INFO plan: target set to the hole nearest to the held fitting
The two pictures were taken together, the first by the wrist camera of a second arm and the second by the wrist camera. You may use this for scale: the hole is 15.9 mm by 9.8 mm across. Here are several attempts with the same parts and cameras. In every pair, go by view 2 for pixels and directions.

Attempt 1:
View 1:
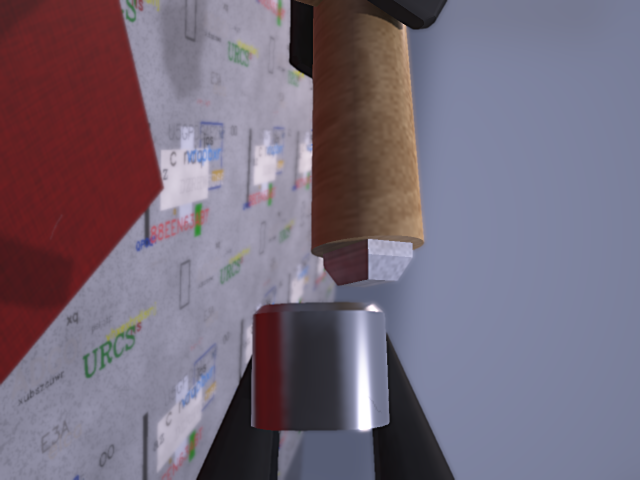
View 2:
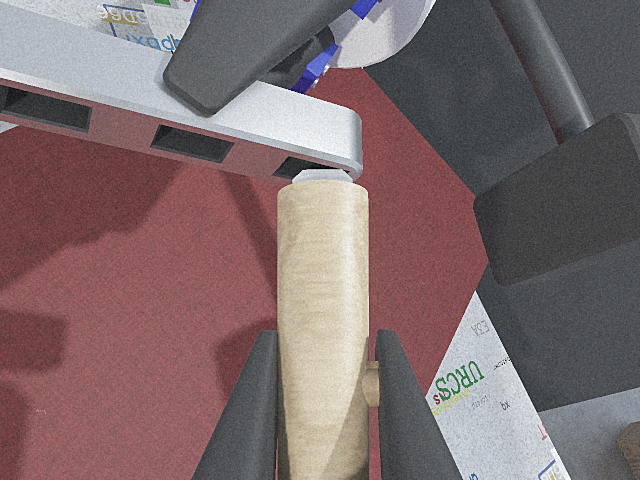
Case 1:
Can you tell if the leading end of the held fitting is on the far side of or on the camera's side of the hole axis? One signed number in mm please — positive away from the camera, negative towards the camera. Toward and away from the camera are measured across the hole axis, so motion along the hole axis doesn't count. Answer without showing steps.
-6.3
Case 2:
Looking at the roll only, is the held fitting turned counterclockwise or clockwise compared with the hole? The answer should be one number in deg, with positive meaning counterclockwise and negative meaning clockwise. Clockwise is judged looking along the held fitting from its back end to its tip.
29
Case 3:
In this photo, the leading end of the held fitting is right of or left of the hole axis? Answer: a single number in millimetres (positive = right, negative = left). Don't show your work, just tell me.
3.1
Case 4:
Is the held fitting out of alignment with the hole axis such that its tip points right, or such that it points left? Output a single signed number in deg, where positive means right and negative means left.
0
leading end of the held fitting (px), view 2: (322, 174)
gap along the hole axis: 3.7 mm

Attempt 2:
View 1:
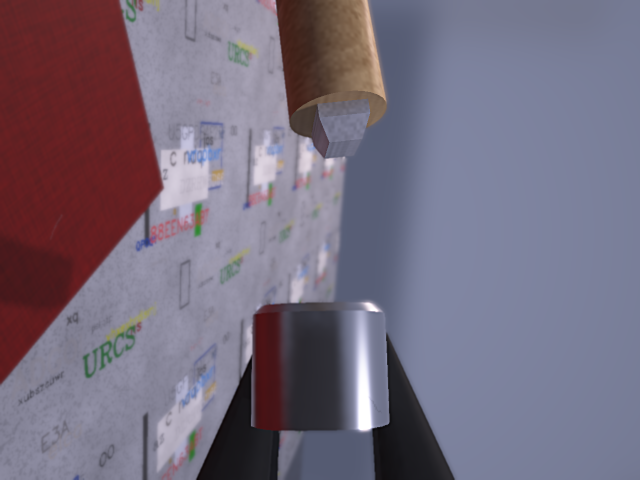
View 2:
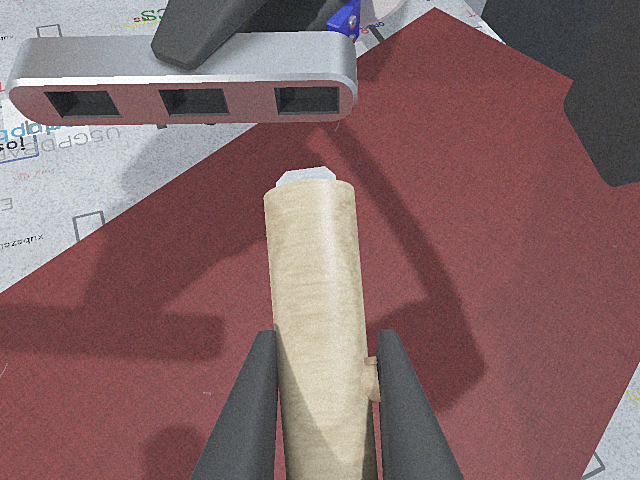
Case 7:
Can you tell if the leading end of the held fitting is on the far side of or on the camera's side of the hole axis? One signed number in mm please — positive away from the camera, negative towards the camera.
-3.8
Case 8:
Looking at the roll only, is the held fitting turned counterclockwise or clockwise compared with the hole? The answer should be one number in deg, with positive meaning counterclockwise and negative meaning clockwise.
6
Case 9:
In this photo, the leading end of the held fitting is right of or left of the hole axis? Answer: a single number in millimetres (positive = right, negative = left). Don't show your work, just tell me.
0.2
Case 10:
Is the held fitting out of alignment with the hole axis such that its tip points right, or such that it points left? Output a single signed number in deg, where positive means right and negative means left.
-5
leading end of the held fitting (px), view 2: (307, 173)
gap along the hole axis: 25.8 mm

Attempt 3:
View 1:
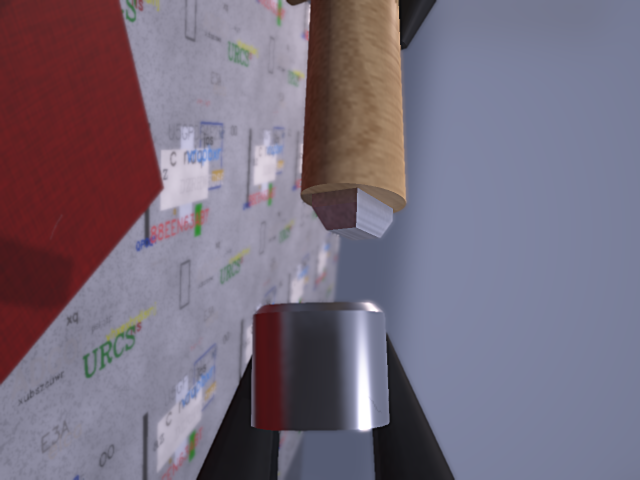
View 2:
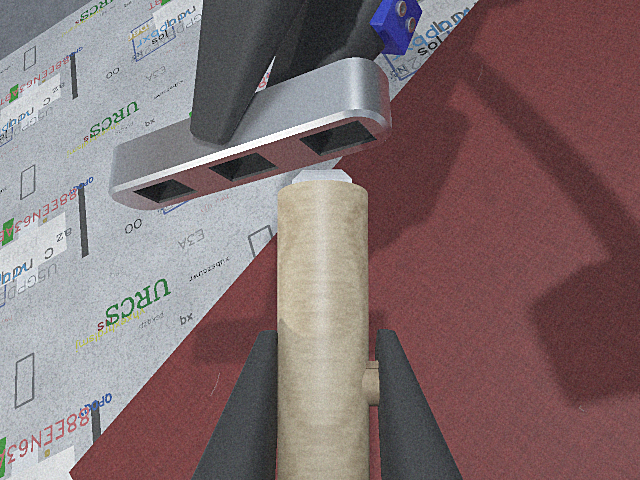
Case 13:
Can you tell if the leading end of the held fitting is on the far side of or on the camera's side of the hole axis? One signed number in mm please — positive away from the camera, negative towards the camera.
-3.9
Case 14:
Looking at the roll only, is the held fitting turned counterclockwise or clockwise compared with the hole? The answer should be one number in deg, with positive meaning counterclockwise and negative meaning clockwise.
-28
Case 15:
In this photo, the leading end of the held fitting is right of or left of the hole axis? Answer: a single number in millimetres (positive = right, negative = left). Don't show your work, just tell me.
-4.1
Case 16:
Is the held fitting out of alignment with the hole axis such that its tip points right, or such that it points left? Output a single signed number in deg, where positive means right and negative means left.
1
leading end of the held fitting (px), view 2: (322, 175)
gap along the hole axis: 12.0 mm

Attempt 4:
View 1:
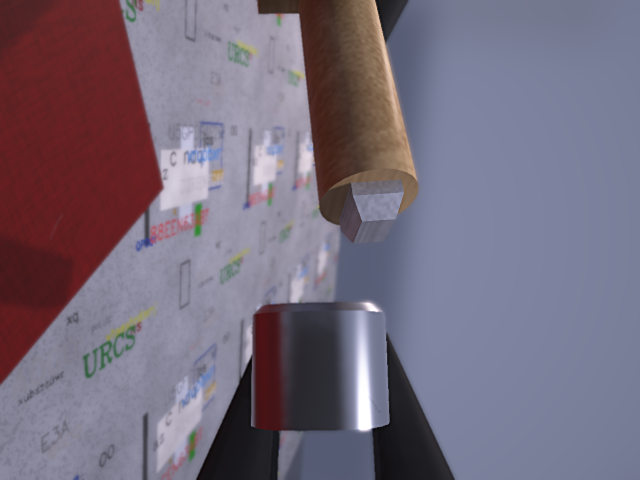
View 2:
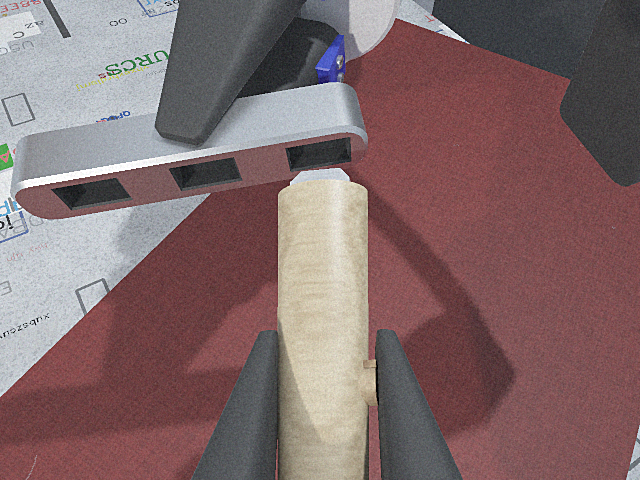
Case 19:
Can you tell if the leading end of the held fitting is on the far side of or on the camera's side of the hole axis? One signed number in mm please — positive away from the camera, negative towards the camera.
-8.4
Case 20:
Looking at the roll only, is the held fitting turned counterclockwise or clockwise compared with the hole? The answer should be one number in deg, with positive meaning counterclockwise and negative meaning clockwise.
8
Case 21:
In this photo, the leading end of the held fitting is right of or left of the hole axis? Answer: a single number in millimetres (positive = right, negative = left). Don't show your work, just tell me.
-0.2
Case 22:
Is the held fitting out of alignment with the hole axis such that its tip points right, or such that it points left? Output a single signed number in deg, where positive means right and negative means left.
10
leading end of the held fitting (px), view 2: (322, 174)
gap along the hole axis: 12.1 mm
